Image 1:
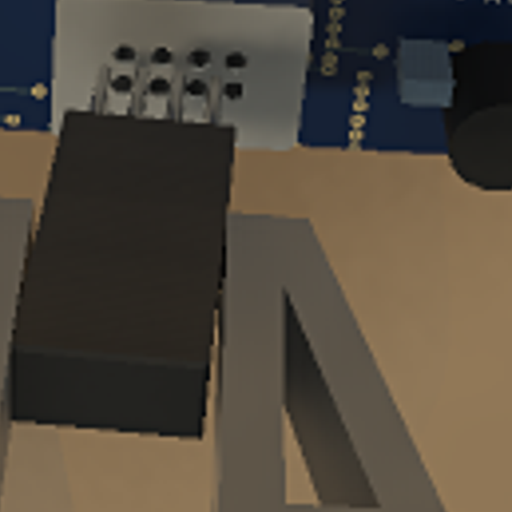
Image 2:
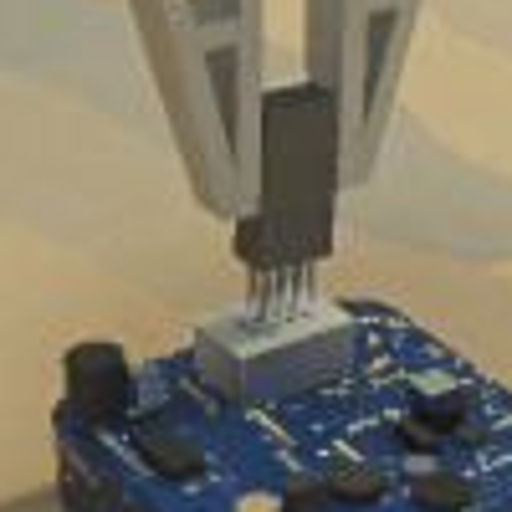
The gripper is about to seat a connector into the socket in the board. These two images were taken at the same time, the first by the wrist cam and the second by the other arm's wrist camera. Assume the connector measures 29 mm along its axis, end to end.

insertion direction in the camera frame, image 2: [-0.04, 0.86, 0.51]
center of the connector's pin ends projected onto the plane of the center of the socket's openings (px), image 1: (160, 76)
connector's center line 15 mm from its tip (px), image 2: (285, 199)
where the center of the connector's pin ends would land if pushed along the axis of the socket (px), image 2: (280, 315)
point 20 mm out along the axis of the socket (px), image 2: (269, 182)
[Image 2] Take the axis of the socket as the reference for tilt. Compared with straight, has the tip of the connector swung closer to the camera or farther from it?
closer
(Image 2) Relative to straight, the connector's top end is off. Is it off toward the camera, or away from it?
away
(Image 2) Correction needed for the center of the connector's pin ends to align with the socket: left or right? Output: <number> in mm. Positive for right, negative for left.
-1
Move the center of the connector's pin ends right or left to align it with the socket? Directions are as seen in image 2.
left
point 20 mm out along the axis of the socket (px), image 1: (176, 266)
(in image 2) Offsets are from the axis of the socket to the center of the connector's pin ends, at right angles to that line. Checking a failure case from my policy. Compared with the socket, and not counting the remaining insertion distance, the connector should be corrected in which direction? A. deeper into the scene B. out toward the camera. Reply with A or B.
B
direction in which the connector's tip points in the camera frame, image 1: [0.03, -0.55, 0.83]
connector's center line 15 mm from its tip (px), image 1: (135, 232)
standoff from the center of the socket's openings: 2 mm
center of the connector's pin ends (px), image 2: (280, 304)
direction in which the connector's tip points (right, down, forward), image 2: [-0.11, 0.88, 0.46]
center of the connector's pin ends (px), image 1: (159, 90)
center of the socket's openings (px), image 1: (179, 73)
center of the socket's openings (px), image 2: (273, 319)
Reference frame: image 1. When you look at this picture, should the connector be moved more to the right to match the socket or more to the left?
right
